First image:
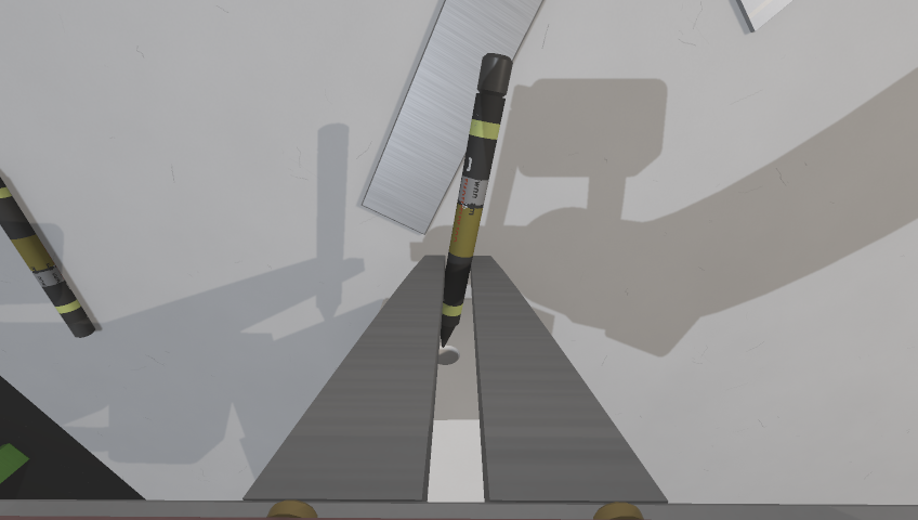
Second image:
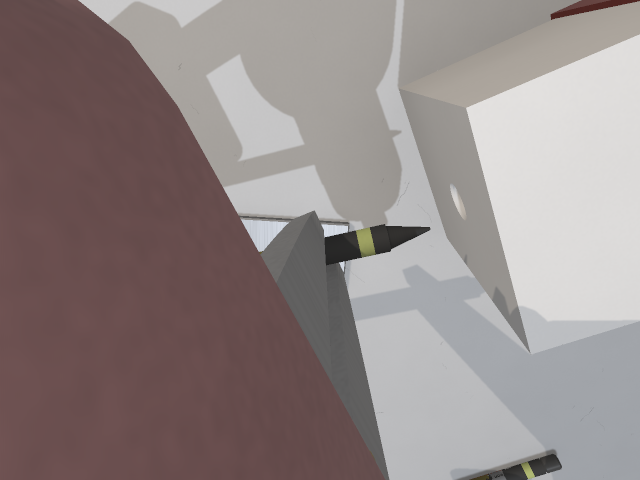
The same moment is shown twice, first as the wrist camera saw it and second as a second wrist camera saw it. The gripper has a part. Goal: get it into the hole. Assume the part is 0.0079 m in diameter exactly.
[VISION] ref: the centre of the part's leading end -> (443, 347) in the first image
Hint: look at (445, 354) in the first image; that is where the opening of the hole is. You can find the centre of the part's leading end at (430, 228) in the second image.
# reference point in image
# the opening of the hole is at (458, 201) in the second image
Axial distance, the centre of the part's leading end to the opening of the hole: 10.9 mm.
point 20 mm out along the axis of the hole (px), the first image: (445, 312)
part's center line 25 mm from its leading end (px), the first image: (454, 287)
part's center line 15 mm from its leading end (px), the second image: (376, 240)
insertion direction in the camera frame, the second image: [0.92, -0.36, -0.17]
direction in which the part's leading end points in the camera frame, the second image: [0.97, -0.21, -0.11]
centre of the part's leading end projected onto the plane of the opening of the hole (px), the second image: (468, 213)
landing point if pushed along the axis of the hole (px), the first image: (443, 370)
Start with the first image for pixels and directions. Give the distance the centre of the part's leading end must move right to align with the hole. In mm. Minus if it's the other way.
0.9
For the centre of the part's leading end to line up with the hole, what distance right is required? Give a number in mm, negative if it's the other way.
0.9
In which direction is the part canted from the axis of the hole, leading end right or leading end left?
left
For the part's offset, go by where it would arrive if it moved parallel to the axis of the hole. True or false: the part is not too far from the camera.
True
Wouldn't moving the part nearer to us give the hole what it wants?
No
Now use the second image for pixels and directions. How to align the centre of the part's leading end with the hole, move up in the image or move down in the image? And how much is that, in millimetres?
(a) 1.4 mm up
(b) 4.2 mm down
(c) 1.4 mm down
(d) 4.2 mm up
d
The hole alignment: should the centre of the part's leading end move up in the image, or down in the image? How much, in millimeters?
4.2 mm up
